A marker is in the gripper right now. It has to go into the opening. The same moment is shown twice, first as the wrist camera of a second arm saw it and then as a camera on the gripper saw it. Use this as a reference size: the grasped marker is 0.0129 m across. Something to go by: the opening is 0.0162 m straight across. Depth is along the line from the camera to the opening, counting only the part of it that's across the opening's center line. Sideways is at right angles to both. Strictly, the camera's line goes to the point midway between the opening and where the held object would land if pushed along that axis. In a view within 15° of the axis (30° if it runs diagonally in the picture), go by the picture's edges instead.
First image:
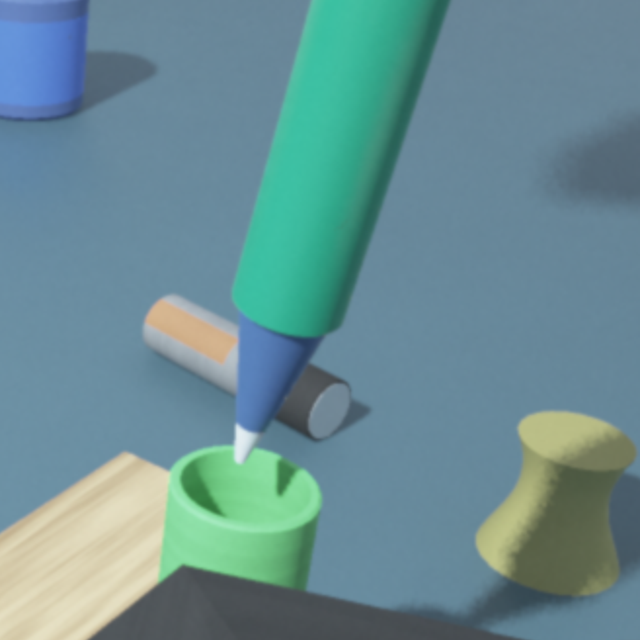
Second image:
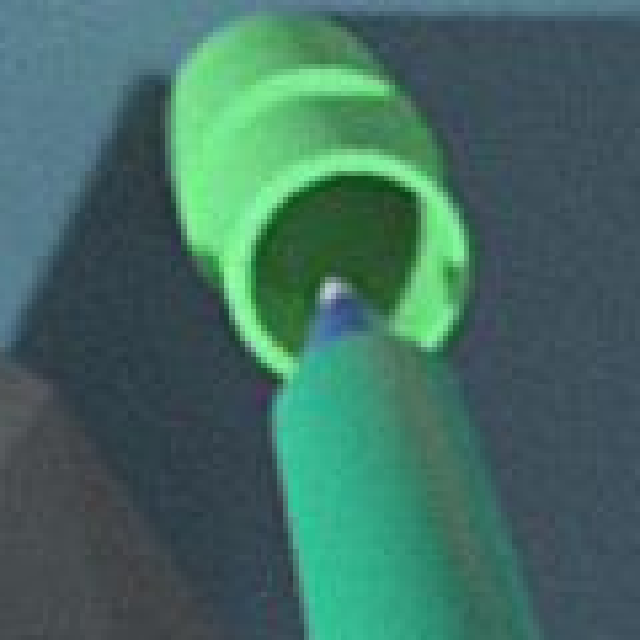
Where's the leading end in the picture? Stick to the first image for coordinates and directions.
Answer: (240,460)
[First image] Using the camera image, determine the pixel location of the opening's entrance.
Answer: (244,485)
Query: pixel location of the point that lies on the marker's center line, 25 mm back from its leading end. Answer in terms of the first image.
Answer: (292,290)
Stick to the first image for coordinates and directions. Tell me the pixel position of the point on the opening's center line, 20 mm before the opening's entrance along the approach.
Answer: (264,344)
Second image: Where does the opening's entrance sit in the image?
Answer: (349,274)
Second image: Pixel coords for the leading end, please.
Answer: (334,287)
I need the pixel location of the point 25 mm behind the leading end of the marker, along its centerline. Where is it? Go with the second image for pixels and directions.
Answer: (370,430)
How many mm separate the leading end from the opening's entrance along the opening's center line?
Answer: 4.4 mm
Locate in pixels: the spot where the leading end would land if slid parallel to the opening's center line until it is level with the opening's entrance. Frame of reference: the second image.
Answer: (328,273)
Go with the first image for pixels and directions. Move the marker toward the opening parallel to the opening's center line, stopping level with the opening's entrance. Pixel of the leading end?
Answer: (236,490)
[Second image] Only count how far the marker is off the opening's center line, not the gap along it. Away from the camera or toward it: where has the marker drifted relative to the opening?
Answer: Toward it
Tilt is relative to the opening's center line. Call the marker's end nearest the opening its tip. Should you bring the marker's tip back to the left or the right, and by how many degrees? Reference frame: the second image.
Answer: The left, 4°
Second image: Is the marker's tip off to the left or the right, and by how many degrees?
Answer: The right, 4°
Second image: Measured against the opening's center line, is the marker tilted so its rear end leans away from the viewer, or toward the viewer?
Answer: Away
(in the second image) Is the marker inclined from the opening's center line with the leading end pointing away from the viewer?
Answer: No
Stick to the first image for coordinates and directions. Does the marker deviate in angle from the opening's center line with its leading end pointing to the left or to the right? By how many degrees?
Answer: 7° left
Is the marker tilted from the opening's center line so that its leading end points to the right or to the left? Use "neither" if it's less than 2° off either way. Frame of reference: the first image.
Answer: Left
